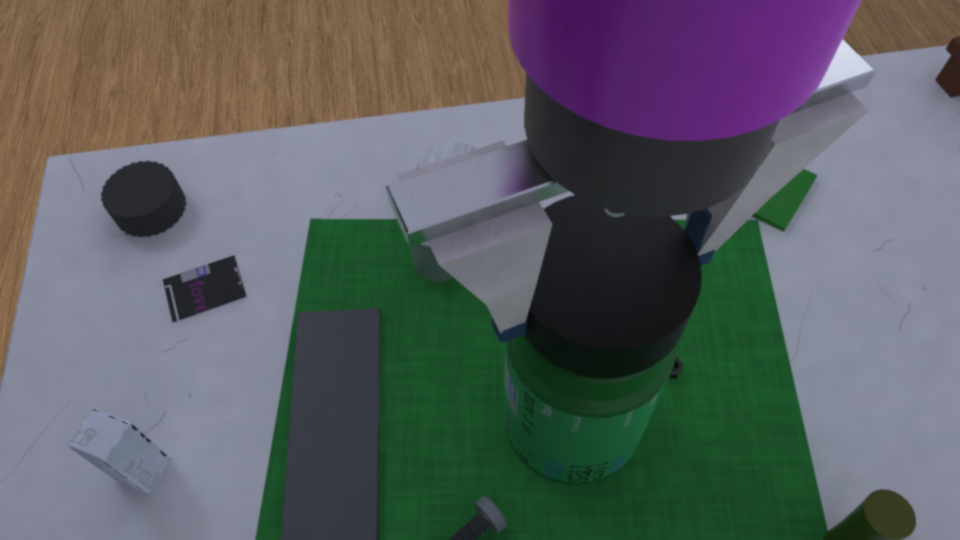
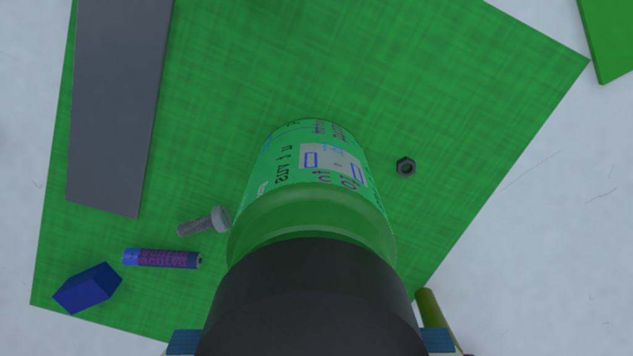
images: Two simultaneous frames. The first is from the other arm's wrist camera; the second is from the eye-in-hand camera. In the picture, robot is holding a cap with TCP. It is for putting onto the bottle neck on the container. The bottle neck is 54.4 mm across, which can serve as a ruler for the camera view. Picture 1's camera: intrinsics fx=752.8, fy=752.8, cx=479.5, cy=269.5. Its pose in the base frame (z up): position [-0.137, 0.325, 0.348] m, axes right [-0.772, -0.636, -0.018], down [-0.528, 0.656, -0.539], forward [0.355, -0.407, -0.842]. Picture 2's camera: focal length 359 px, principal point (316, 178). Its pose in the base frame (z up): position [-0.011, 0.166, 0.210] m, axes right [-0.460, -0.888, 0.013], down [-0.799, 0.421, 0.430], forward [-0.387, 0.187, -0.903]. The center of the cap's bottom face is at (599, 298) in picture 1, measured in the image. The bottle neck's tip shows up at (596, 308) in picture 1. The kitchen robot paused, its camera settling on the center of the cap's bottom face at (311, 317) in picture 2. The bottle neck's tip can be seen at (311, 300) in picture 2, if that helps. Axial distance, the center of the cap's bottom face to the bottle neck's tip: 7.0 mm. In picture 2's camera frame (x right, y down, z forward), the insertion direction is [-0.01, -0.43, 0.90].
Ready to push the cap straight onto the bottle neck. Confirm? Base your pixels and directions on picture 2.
Yes. It's lined up and straight, so slide it straight on.
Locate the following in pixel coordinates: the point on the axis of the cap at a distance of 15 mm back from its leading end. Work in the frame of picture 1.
(604, 274)
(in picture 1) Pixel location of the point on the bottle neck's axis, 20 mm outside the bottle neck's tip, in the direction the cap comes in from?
(603, 277)
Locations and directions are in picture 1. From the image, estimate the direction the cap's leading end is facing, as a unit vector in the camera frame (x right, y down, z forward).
[0.02, 0.54, 0.84]
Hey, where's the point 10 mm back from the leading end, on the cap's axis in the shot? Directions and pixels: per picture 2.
(311, 346)
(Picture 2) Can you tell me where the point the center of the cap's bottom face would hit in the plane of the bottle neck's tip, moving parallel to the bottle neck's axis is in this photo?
(311, 300)
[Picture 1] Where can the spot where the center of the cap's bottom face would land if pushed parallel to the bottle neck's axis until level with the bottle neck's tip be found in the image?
(596, 308)
